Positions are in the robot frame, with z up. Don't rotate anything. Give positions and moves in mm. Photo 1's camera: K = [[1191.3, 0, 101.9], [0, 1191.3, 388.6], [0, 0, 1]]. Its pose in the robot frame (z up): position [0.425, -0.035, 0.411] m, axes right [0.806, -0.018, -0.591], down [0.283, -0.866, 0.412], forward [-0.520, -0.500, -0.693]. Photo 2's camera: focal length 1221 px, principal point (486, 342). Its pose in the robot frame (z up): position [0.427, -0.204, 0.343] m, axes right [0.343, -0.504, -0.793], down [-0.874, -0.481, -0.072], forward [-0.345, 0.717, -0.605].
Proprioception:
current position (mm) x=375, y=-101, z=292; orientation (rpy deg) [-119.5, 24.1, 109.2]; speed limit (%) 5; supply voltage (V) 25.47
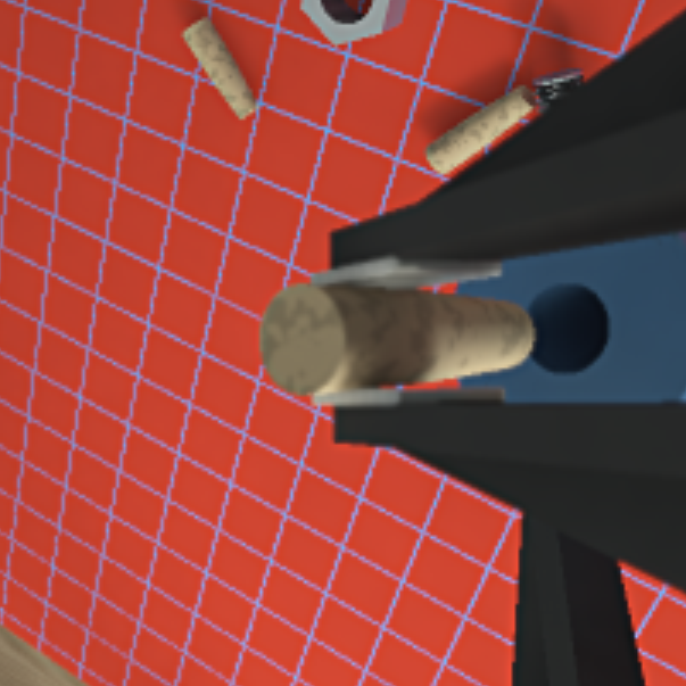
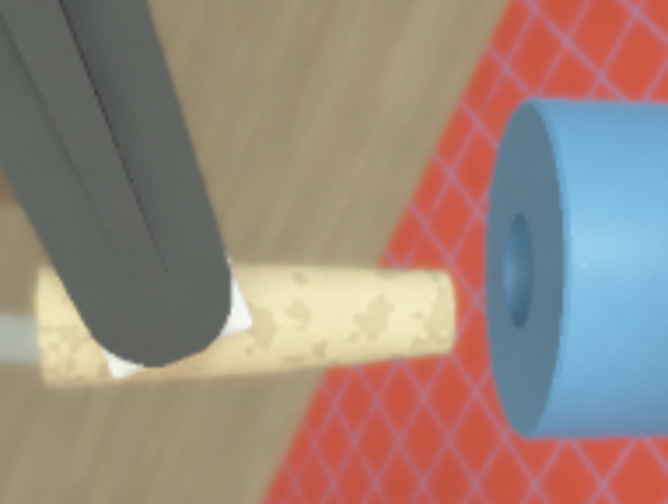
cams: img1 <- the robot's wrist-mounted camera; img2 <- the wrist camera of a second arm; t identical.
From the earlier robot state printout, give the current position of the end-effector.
x=375, y=-101, z=292
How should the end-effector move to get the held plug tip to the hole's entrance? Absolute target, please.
x=381, y=-101, z=285
